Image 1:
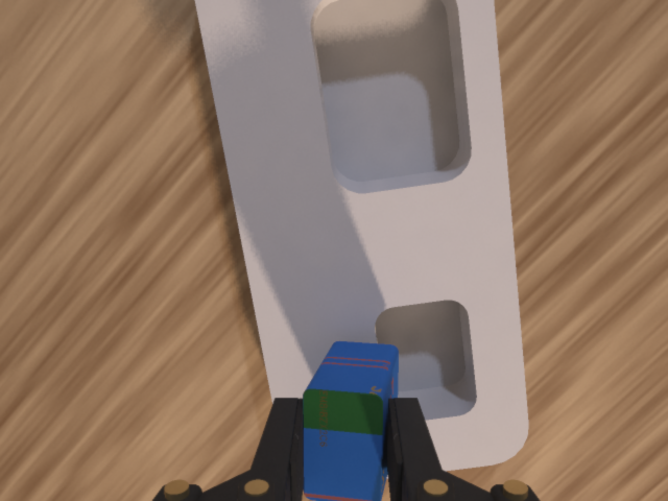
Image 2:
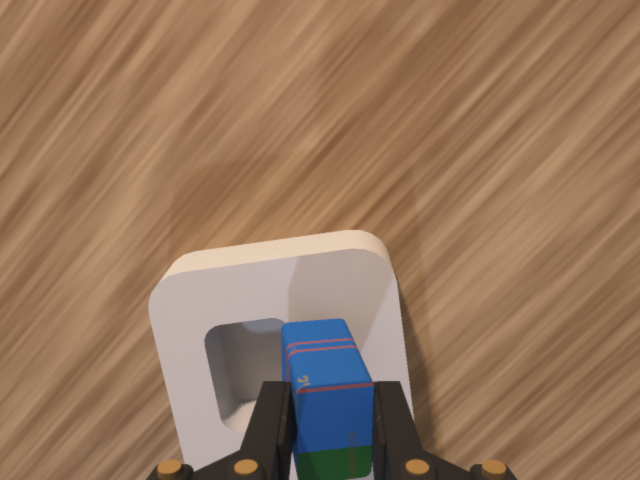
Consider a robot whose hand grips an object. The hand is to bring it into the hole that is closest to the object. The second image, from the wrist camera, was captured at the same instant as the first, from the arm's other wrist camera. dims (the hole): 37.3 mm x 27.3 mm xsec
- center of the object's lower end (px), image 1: (364, 390)
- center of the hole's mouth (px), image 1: (426, 362)
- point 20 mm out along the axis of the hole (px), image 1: (435, 395)
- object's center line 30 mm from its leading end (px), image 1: (345, 440)
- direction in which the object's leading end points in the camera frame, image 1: [0.18, -0.20, 0.96]
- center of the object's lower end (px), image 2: (313, 364)
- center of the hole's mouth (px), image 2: (255, 376)
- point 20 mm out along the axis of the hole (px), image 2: (247, 410)
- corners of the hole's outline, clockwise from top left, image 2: (200, 327), (289, 315), (308, 423), (223, 434)
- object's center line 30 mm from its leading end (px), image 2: (332, 423)
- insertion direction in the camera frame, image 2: [0.00, -0.28, 0.96]
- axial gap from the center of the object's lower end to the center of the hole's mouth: 5 mm
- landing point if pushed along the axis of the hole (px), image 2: (314, 357)
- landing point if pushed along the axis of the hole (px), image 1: (364, 383)
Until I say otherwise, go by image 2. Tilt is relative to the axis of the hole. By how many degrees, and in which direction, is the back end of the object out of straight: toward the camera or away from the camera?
1.7°, away from the camera
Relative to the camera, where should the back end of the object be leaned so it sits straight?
Toward the camera
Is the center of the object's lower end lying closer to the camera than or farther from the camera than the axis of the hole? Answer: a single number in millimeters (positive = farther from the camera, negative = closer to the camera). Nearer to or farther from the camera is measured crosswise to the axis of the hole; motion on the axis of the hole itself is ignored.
-9
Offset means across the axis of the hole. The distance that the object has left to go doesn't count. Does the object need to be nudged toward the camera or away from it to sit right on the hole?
Away from it
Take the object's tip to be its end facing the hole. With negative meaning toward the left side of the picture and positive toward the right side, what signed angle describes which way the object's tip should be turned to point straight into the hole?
+11.0°
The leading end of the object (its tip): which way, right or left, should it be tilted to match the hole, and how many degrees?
Right, 11.0°
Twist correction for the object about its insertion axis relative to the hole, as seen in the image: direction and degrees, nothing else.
counterclockwise 8.3°
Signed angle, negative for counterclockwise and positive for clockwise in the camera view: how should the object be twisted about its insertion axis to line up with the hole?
-8.3°
